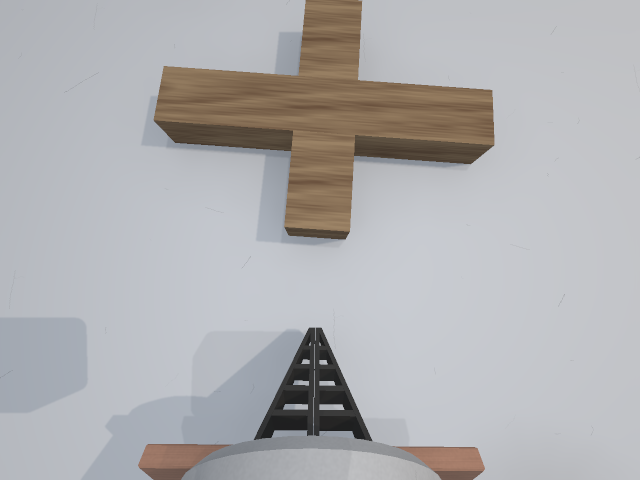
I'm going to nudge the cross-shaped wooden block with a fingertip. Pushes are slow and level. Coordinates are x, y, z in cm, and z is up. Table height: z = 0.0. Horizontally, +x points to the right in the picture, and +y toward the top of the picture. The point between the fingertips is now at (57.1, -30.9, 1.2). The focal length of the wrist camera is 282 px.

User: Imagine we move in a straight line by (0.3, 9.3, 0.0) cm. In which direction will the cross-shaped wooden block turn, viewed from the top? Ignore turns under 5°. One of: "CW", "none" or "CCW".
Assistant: none

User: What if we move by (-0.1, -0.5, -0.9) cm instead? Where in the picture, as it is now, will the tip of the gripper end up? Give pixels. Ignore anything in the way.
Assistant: (312, 340)
